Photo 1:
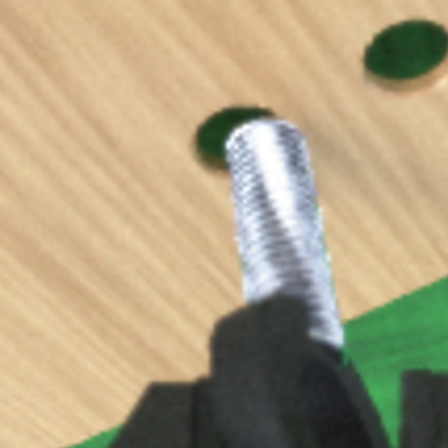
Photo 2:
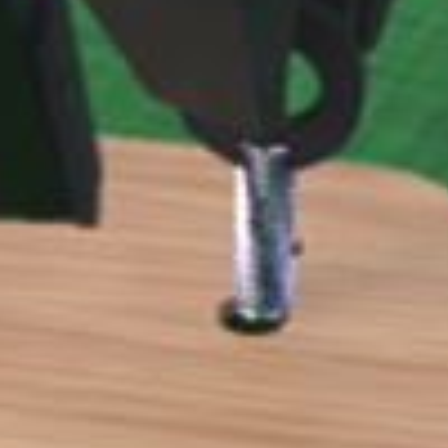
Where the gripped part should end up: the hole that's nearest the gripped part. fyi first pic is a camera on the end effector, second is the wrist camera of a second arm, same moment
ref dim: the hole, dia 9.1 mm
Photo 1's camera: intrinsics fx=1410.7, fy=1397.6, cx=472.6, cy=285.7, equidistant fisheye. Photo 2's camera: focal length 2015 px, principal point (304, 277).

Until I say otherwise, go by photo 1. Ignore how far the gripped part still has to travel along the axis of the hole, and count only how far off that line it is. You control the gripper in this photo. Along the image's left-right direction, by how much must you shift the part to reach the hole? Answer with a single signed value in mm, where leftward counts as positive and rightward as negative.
+2.3 mm
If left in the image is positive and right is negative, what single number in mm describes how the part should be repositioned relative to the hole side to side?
+2.3 mm
